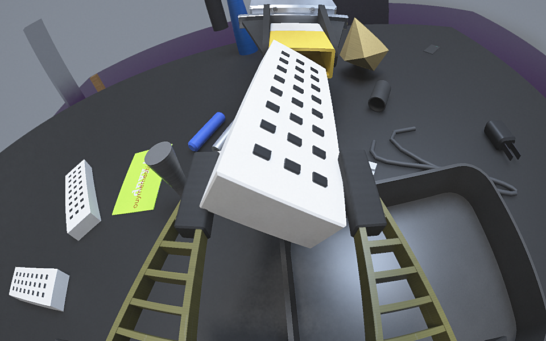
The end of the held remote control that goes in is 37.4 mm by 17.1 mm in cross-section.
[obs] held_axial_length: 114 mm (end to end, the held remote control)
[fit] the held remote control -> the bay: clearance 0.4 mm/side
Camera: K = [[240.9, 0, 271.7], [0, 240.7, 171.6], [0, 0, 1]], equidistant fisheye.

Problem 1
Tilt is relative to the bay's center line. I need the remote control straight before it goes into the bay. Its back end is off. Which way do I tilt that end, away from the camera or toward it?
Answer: Away from the camera.
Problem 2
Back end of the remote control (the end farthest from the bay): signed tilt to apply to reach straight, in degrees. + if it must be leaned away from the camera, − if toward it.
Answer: 5°
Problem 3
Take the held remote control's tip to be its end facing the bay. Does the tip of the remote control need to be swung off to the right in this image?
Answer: No.
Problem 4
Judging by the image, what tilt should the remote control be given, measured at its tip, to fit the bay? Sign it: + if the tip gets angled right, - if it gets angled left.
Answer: -5°
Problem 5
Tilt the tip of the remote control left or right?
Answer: Left
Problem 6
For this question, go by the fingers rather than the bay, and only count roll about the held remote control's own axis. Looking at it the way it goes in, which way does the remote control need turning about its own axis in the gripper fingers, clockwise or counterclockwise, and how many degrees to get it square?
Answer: 30° counterclockwise
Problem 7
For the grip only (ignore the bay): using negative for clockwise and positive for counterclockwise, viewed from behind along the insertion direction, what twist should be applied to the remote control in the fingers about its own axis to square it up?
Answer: 30°
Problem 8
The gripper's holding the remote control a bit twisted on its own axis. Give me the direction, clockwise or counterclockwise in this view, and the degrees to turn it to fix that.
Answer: Counterclockwise, 30°
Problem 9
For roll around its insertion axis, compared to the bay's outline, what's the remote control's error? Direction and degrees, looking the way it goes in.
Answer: Clockwise 29°
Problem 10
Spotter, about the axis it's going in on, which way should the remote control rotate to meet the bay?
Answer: Counterclockwise
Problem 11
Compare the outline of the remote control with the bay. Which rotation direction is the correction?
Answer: Counterclockwise
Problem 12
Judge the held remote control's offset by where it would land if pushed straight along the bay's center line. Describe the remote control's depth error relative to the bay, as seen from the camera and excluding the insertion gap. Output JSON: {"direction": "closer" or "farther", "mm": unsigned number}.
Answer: {"direction": "closer", "mm": 2.0}
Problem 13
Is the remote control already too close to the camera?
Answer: Yes
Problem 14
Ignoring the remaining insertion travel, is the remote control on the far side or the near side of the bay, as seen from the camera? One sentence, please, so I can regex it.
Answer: It is on the near side.
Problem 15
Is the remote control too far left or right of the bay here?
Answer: left
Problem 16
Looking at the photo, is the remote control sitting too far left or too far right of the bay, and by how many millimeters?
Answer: Too far left, 5.5 mm
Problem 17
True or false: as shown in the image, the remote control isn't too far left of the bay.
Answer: False
